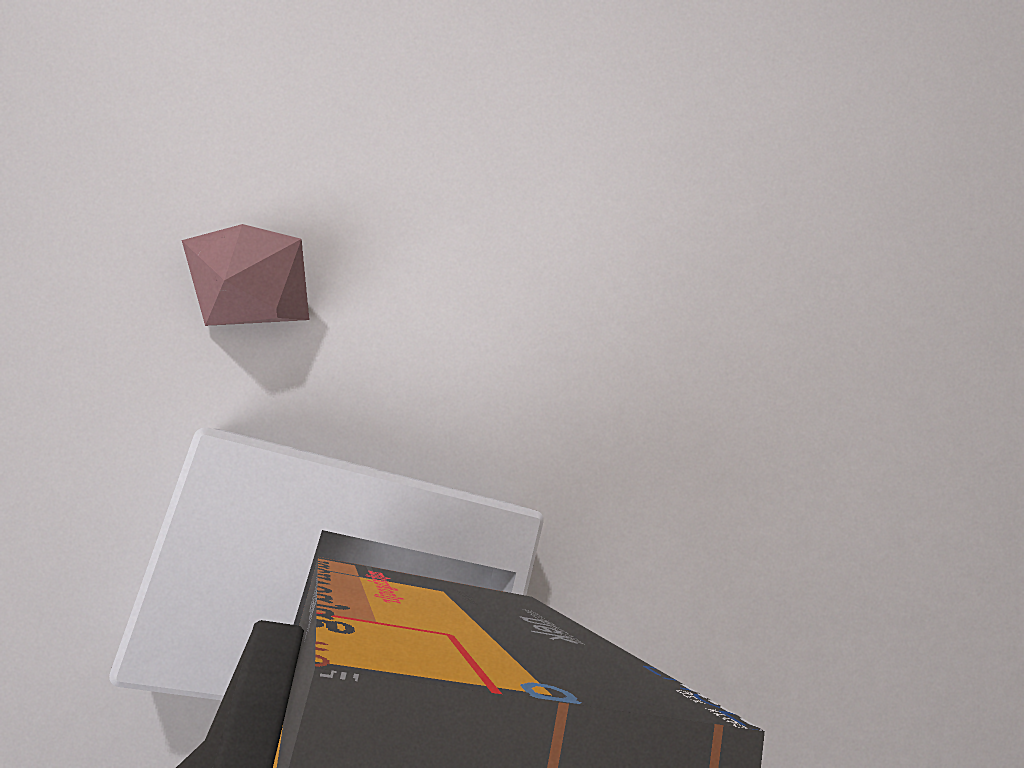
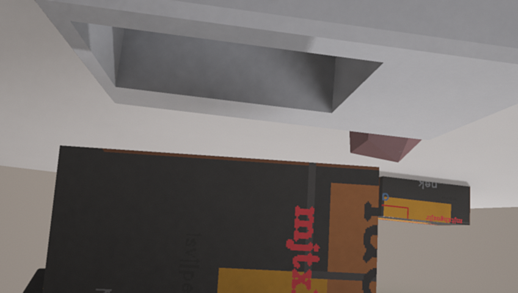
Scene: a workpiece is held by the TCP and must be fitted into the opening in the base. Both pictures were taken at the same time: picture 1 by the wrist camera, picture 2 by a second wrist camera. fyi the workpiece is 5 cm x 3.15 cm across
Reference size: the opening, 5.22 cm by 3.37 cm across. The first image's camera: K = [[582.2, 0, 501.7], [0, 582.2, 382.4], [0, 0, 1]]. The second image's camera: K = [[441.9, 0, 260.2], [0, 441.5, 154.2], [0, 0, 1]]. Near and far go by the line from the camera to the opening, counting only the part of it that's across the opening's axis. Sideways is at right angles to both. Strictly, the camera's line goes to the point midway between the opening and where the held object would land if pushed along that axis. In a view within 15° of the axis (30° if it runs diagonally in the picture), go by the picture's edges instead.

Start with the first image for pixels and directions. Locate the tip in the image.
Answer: [412, 651]
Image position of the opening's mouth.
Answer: [405, 619]
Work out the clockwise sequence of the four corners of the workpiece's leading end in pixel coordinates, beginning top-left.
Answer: [318, 556], [531, 596], [503, 741], [274, 714]
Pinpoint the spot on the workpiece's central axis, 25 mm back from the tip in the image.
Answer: [433, 690]
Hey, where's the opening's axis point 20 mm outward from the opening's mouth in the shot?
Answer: [420, 646]
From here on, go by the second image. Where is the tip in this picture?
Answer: [223, 166]
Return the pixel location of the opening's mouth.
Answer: [228, 76]
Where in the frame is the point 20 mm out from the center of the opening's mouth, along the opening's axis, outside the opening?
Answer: [217, 173]
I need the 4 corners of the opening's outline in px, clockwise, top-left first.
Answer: [70, 20], [383, 62], [331, 113], [115, 87]
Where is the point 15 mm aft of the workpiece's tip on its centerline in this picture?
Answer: [218, 245]
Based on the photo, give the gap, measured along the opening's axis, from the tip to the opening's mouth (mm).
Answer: 19
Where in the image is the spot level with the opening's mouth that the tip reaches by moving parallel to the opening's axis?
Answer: [233, 74]
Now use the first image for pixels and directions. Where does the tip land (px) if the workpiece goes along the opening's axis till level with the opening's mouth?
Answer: [399, 625]
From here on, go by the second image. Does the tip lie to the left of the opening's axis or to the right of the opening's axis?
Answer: Right
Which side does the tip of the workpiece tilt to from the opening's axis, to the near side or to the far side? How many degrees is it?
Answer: 3° to the near side
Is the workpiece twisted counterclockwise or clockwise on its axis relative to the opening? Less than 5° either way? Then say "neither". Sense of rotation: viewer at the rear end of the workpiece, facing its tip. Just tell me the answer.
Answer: neither
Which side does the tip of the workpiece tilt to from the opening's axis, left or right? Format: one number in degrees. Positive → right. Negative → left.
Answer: -2
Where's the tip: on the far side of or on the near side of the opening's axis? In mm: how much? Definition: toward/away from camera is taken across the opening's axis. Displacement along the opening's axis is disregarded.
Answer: 2 mm to the near side
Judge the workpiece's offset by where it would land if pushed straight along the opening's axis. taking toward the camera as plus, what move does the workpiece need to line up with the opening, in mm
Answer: -2 mm
